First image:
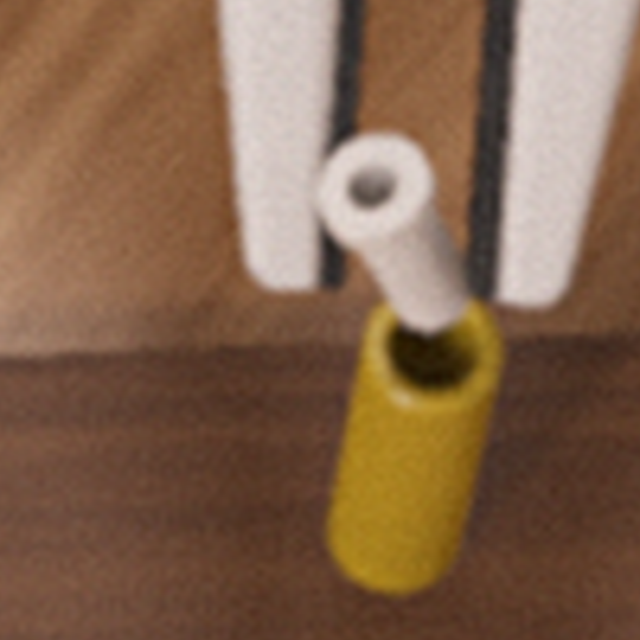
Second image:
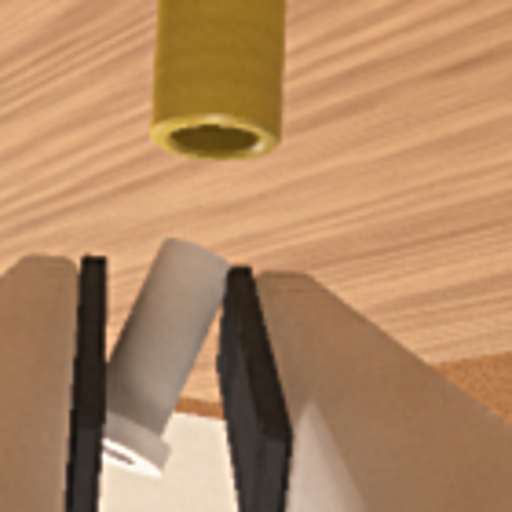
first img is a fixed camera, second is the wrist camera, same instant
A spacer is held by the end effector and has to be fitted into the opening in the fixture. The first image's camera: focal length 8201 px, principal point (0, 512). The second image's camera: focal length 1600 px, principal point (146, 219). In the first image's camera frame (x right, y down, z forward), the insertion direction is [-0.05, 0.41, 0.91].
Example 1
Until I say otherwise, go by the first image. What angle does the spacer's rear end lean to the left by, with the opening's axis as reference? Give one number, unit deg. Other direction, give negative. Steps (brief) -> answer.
Tip at (433, 291)
10 mm back along its center line: (397, 229)
If it were straight, that would be at (446, 232)
The difference has a component of 48.8 px to the left
At about 13.71 px/mm, that's 48.8 / 13.71 = 3.6 mm
Its rear end leans asin(3.6 / 10) = 21° that way, so its tip points to the right
Answer: 21

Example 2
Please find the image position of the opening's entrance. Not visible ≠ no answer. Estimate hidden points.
(434, 345)

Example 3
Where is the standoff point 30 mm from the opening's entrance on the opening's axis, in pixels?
(473, 166)

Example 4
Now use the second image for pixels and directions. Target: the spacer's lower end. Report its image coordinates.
(198, 257)

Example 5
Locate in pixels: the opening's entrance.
(215, 142)

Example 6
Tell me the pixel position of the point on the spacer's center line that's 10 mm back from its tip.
(146, 372)

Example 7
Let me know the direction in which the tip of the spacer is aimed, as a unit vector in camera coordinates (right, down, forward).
[0.40, -0.86, 0.30]

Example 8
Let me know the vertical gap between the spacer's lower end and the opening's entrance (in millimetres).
9.5

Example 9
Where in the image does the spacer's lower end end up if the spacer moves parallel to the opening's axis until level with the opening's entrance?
(203, 142)

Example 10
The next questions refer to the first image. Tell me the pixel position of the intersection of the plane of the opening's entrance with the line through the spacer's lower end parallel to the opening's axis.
(422, 347)

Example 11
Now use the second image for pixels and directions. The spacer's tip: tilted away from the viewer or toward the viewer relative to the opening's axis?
away
